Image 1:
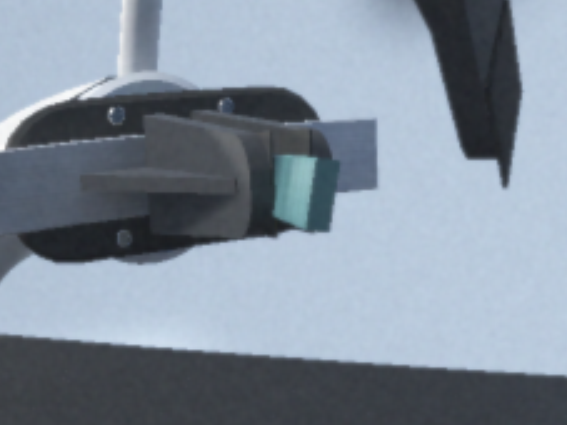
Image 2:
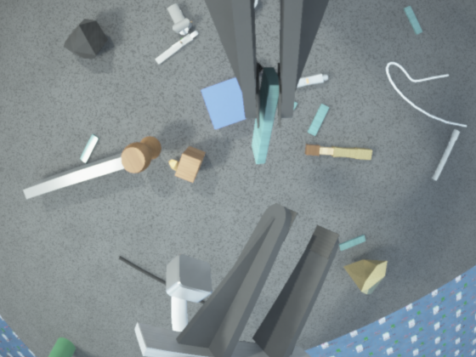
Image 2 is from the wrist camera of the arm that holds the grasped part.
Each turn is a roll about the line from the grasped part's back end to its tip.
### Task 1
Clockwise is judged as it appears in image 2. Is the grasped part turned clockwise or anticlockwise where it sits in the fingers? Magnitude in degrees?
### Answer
anticlockwise, 12°

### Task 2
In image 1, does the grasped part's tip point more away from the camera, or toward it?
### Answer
toward
